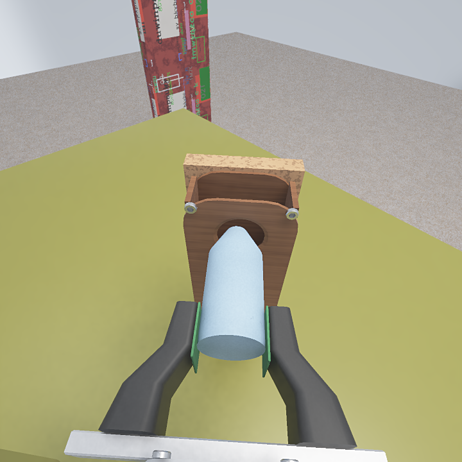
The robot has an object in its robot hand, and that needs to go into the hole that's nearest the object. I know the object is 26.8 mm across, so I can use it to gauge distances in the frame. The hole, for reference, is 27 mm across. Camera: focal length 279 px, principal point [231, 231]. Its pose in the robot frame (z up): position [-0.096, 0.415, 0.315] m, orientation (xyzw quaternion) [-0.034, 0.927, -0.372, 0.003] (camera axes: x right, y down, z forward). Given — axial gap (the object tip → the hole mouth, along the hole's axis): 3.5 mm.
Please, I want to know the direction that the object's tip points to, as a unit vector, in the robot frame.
[0.01, -1.00, 0.02]
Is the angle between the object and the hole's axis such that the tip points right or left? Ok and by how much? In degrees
left, 0.9 degrees
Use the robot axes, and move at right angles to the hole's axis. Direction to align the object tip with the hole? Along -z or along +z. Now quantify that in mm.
-z, 6.8 mm
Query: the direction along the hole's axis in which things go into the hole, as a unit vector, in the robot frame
[0.00, -1.00, 0.00]
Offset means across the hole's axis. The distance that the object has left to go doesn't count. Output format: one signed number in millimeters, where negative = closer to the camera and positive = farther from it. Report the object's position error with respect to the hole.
-6.8
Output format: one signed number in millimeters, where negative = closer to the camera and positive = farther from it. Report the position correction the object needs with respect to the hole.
6.8
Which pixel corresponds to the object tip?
[236, 233]
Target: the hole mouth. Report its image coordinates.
[240, 237]
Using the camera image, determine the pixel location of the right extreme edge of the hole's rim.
[264, 239]
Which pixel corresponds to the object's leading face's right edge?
[247, 233]
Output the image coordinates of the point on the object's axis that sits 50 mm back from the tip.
[232, 322]
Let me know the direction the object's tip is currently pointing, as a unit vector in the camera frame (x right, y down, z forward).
[0.05, -0.73, 0.68]
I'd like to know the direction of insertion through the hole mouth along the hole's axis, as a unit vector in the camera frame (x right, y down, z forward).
[0.07, -0.72, 0.69]
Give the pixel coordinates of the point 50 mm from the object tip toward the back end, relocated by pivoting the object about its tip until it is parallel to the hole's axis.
[230, 321]
